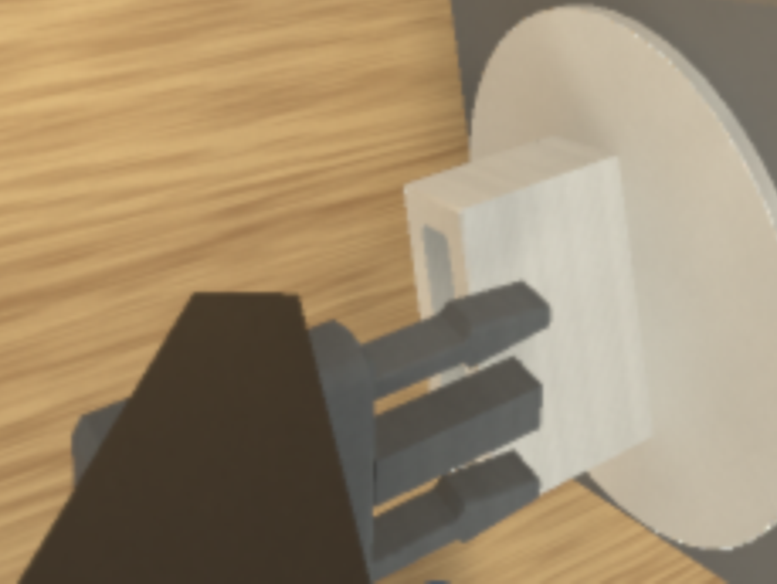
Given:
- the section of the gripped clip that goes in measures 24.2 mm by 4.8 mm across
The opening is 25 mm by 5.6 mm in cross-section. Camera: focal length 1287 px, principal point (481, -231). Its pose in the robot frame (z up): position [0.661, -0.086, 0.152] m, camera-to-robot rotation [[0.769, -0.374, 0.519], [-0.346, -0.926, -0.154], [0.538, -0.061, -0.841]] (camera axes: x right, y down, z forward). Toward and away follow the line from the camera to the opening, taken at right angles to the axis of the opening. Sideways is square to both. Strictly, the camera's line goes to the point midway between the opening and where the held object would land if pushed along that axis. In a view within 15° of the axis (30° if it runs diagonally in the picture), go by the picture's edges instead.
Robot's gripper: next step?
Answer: Roll the gripped clip 17.2° counterclockwise, as seen from its tail end. Shift the gripped clip 6.9 mm up in the image and 15.1 mm farther from the camera. Then slide it straight in.

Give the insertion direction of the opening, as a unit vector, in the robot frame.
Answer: [0.96, -0.27, 0.00]

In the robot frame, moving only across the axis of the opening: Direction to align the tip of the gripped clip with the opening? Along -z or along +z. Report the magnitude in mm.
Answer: 16.6 mm -z

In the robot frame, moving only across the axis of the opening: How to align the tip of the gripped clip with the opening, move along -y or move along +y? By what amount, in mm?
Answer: 1.0 mm -y

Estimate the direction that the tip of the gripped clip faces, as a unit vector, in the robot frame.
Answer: [0.96, -0.27, 0.00]
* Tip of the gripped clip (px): (530, 389)
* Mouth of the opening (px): (448, 344)
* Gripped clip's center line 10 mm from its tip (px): (442, 430)
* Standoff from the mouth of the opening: 0.6 mm
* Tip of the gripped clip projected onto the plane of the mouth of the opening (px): (536, 387)
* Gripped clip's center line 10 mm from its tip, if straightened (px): (442, 430)
